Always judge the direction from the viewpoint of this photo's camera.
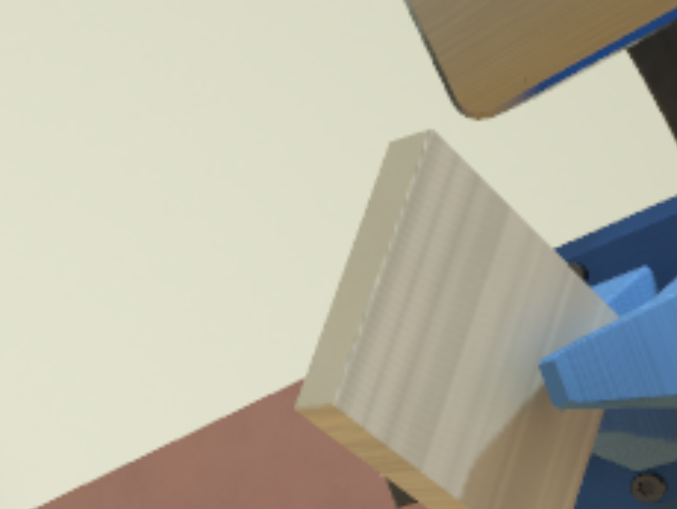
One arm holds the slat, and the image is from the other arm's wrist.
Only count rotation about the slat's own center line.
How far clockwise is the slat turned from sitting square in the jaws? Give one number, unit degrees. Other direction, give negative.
18

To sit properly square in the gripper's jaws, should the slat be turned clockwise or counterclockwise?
Counterclockwise

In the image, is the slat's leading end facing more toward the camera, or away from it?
Toward
